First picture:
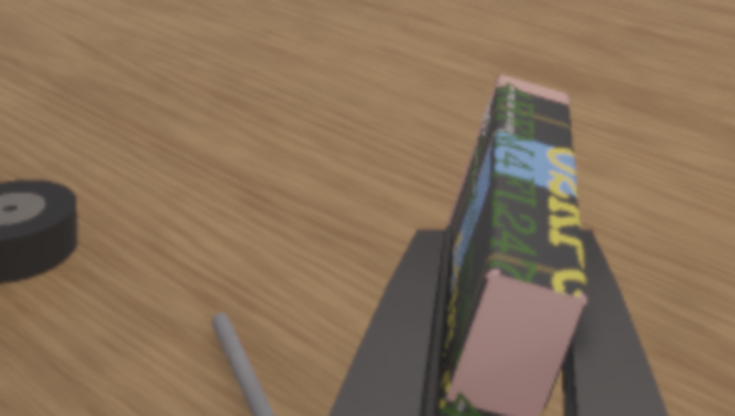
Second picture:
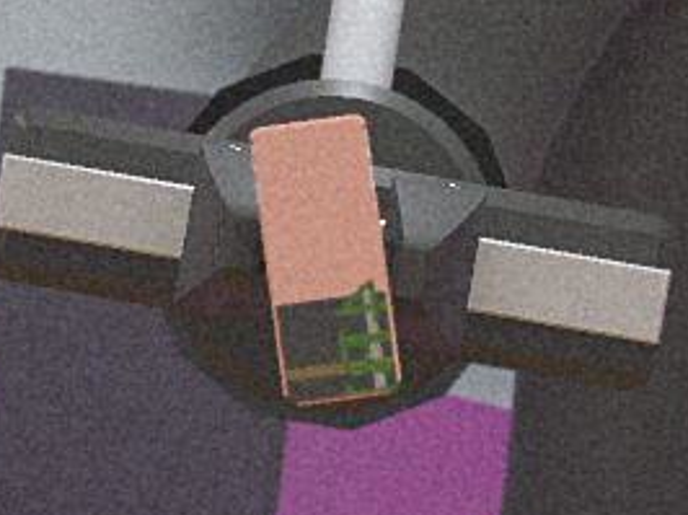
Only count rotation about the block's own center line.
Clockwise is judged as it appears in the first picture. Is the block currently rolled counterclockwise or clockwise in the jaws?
clockwise

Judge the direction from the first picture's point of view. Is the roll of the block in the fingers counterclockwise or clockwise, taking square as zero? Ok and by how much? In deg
clockwise, 18 deg

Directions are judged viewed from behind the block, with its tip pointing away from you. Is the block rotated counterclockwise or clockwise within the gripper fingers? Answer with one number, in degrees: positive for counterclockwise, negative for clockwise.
-18
